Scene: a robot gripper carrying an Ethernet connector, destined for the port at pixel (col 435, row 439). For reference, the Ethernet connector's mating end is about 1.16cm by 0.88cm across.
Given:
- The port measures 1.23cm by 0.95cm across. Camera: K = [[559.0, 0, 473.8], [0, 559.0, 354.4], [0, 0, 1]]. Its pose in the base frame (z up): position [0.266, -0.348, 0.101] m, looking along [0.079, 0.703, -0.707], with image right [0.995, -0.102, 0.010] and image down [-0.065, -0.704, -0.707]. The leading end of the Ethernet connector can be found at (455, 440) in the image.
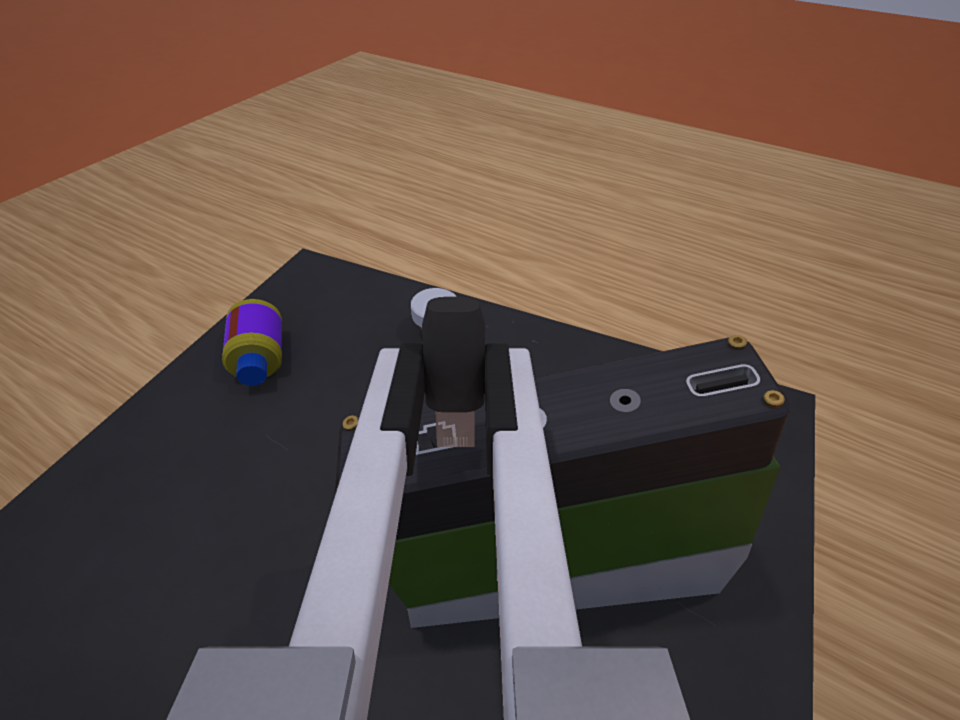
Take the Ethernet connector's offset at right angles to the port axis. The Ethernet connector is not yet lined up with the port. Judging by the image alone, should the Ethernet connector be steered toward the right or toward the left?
Toward the left
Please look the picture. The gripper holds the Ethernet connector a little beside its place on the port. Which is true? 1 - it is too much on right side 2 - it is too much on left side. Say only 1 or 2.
1
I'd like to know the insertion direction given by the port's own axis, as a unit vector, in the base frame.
[0.20, 0.00, -0.98]
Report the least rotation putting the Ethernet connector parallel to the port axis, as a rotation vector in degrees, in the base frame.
[16, -12, 3]
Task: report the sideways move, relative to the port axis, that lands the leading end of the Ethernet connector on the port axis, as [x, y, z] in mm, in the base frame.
[-8.6, 10.6, -1.7]
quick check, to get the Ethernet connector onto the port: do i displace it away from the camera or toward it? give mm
away from the camera, 12.3 mm
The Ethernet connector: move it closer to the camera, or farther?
Farther
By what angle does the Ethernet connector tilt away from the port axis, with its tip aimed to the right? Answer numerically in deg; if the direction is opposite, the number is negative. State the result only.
-15.5
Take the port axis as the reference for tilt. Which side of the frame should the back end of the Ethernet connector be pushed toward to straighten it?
Left
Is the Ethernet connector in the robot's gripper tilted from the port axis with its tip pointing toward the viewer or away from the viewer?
Toward
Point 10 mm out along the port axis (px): (428, 422)
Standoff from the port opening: 11.2 mm
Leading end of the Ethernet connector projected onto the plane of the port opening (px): (463, 460)
